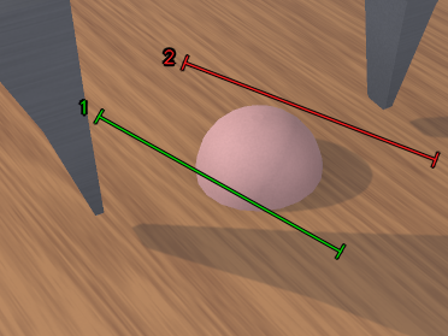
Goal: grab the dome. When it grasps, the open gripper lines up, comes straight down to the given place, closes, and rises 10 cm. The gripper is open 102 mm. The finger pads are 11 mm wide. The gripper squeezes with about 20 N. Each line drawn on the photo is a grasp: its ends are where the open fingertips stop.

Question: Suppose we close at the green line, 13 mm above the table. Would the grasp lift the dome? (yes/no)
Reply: no
